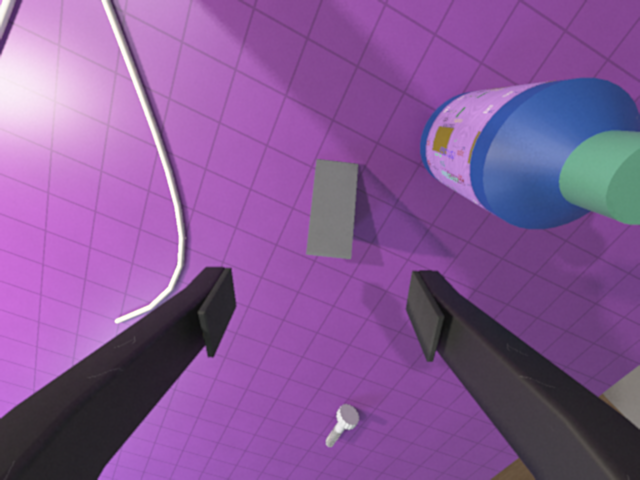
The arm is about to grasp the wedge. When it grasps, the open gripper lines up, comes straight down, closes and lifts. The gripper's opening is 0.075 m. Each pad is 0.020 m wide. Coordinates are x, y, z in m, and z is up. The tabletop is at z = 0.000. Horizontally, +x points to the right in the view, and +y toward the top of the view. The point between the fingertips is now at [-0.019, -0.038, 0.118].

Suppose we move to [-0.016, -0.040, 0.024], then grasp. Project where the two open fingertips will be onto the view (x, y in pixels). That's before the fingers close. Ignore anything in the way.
[276, 216] and [377, 218]

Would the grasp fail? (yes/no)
no

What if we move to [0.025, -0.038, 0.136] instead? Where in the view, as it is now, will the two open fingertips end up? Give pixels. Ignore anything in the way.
[337, 314] and [540, 318]

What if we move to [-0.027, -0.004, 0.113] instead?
[207, 208] and [394, 210]
